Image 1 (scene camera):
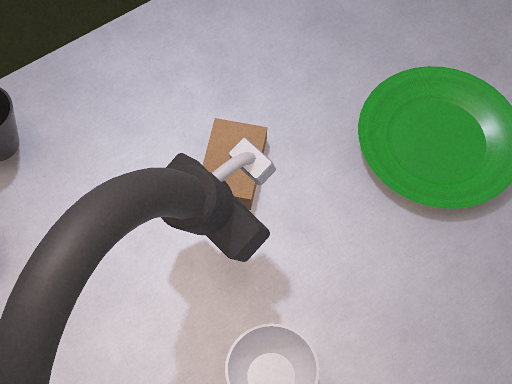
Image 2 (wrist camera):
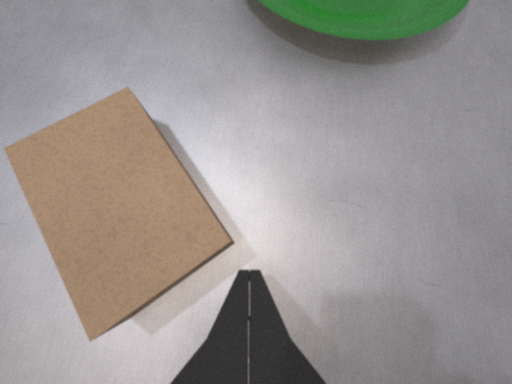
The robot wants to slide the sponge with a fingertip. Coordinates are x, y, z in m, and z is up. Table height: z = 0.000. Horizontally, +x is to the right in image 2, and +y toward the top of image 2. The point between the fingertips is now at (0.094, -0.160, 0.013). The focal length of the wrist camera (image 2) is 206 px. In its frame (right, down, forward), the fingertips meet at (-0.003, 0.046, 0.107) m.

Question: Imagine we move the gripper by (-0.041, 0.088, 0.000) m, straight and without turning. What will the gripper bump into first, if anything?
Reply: The sponge

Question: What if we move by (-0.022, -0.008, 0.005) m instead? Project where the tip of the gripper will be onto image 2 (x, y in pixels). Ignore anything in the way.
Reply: (204, 300)
